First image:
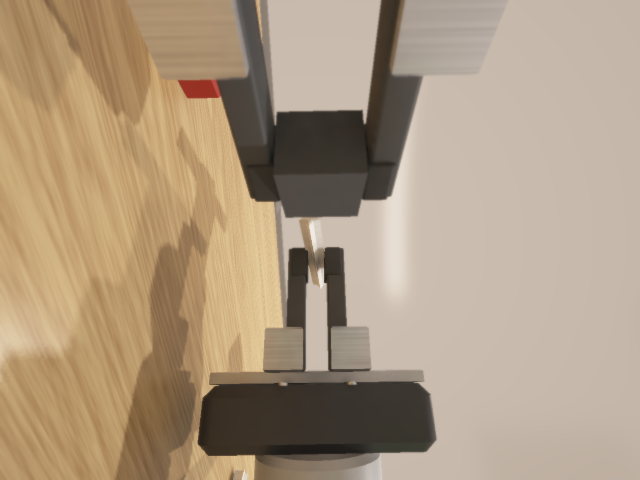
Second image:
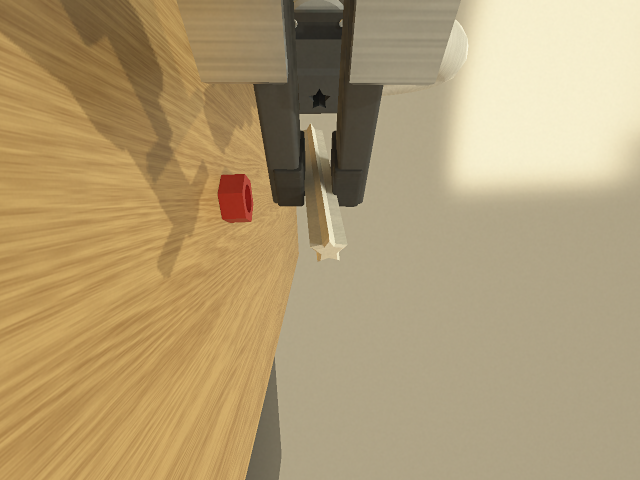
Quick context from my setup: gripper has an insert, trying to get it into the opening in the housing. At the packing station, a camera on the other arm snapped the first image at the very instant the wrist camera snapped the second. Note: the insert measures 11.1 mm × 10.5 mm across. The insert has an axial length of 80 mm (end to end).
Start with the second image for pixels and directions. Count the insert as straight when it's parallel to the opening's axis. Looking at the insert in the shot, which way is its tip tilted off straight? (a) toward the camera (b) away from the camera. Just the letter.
b
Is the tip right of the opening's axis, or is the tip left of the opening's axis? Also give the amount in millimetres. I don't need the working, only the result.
left, 5.0 mm
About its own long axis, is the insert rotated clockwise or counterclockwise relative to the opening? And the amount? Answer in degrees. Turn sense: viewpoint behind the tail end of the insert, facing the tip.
0.0°
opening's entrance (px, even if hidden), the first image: (317, 187)
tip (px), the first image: (309, 216)
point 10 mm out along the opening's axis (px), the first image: (318, 198)
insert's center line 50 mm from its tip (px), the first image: (317, 262)
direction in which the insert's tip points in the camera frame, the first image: [-0.08, -0.54, -0.84]
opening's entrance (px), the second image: (319, 99)
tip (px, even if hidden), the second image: (310, 133)
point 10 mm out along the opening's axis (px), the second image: (319, 110)
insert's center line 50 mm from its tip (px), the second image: (319, 192)
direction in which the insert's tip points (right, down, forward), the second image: [-0.09, -0.68, 0.73]
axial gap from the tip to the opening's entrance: 28.9 mm
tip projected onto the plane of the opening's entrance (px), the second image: (310, 99)
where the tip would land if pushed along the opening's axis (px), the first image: (306, 187)
